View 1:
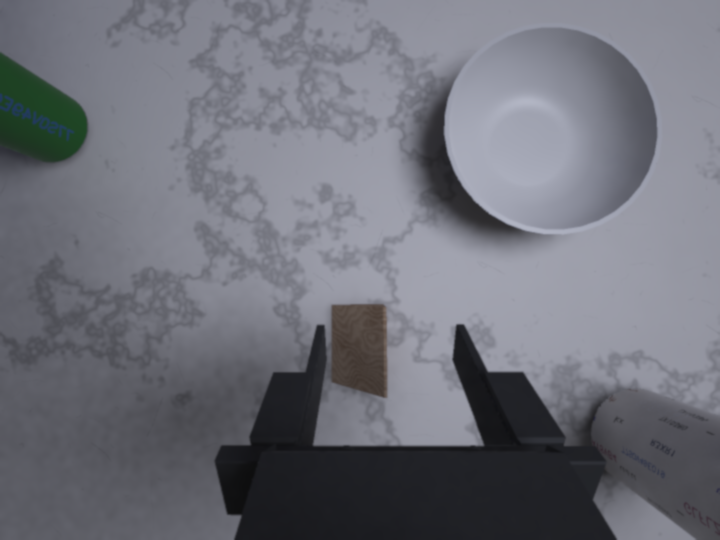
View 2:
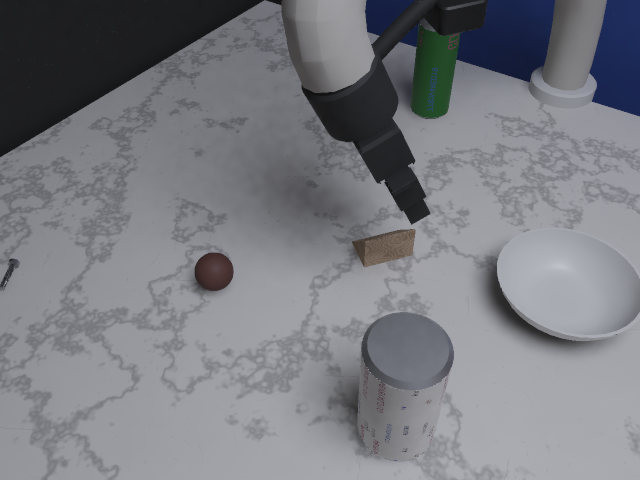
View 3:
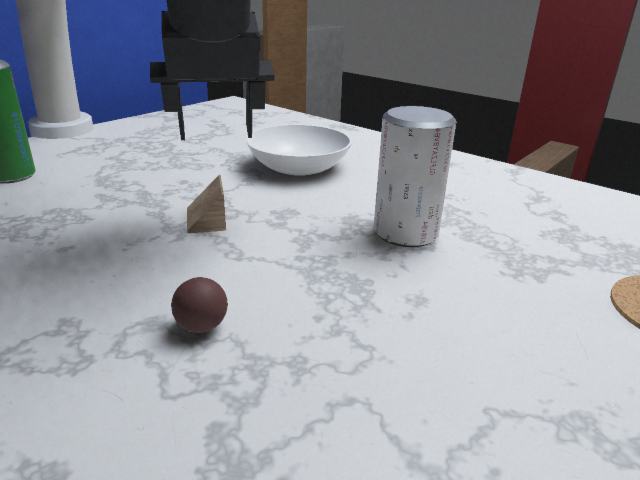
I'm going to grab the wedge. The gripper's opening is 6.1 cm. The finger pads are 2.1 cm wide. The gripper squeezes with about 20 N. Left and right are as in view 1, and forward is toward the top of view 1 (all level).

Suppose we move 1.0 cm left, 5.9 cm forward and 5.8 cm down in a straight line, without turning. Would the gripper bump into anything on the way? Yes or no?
No
